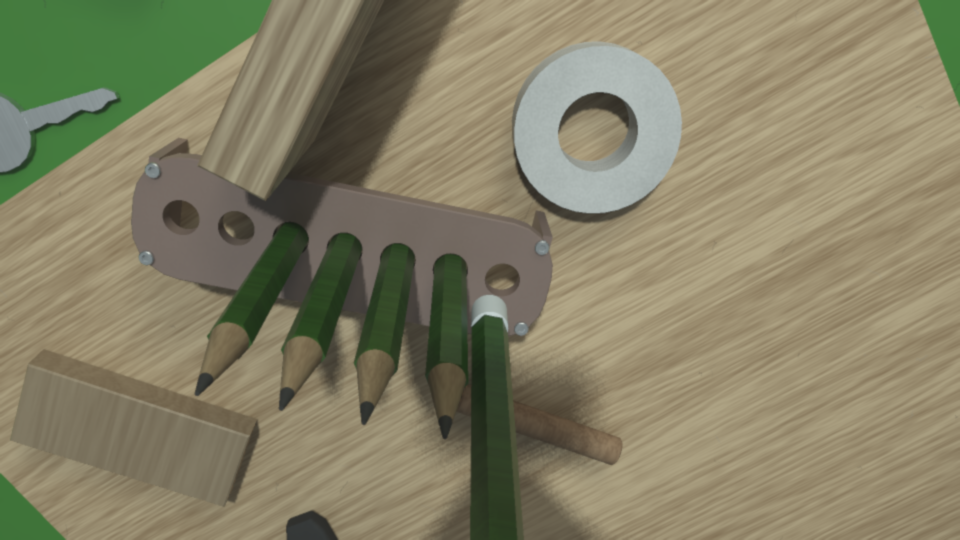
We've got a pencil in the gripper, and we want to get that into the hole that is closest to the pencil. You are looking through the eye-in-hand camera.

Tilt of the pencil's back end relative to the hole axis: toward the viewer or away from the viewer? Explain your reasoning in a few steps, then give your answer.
Leading end at [489, 309]
50 mm back along its center line: [492, 406]
If it were straight, that would be at [496, 397]
The difference has a component of 8.4 px away from the viewer
At about 3.89 px/mm, that's 8.4 / 3.89 = 2.2 mm
Its back end leans asin(2.2 / 50) = 3° that way, so its leading end points toward the viewer
So: Away

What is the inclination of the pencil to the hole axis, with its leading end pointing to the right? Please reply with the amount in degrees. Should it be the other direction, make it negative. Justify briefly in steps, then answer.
Leading end at [489, 309]
50 mm back along its center line: [492, 406]
If it were straight, that would be at [496, 397]
The difference has a component of 4.7 px to the left
At about 4.43 px/mm, that's 4.7 / 4.43 = 1.1 mm
Its back end leans asin(1.1 / 50) = 1° that way, so its leading end points to the right
So: 1

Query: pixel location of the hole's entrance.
[502, 280]

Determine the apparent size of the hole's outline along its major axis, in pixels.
35 px

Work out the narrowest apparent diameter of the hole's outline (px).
33 px

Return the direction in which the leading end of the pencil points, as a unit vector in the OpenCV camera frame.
[0.00, -0.40, 0.92]

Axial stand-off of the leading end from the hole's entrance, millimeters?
20.9 mm

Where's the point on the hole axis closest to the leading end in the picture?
[505, 307]

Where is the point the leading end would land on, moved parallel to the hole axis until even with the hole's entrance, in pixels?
[486, 282]
